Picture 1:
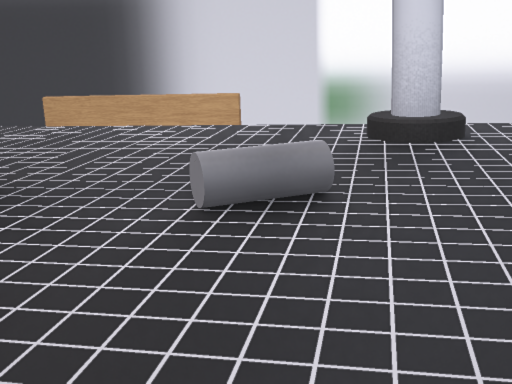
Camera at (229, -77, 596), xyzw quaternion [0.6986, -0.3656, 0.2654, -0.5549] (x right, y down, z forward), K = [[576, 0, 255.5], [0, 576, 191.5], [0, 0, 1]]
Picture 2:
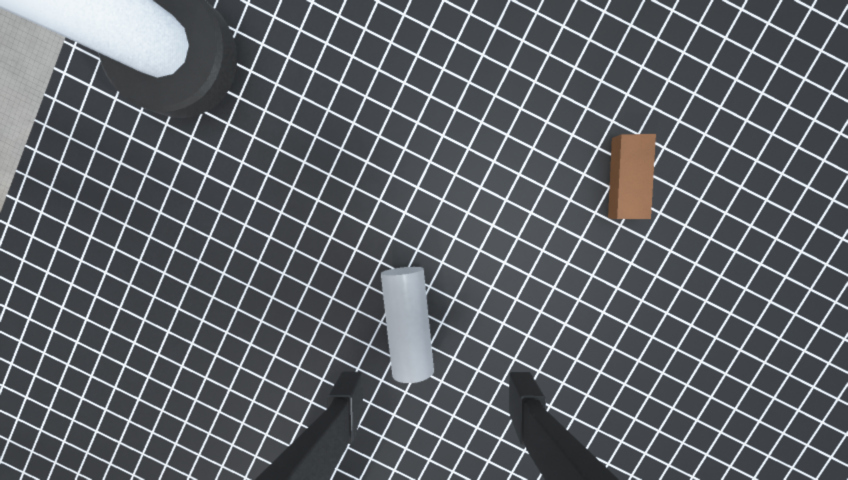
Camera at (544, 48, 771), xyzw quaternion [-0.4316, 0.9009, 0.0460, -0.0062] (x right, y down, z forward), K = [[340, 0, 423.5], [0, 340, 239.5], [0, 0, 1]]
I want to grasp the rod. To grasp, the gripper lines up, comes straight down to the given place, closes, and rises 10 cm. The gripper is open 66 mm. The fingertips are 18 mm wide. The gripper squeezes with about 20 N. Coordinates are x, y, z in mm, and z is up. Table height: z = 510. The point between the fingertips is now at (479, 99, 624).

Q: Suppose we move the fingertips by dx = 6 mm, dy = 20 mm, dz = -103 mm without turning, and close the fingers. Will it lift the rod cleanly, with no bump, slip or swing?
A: Yes

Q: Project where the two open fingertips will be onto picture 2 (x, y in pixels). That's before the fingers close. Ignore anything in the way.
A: (365, 330) and (452, 330)

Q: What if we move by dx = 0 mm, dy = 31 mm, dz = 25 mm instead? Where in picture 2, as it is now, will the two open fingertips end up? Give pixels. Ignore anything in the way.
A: (288, 473) and (458, 475)

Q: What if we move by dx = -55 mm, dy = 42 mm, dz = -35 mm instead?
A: (380, 476) and (495, 477)

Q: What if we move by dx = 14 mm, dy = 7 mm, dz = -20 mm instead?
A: (343, 359) and (471, 360)

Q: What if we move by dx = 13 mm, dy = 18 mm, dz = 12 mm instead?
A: (304, 409) and (461, 410)

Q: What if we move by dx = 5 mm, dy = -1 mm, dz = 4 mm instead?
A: (355, 387) and (504, 388)

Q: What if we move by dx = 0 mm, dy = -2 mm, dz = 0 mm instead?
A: (366, 389) and (513, 390)

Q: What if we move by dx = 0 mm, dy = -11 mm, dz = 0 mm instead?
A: (382, 378) and (529, 379)
